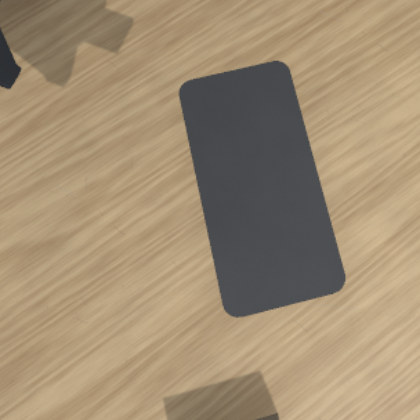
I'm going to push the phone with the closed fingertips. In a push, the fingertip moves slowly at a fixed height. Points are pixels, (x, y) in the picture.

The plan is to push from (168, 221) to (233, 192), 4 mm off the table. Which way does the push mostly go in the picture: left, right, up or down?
right

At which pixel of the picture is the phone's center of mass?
(258, 182)

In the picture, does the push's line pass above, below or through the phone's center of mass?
Through it

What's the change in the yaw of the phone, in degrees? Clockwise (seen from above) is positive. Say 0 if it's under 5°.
0
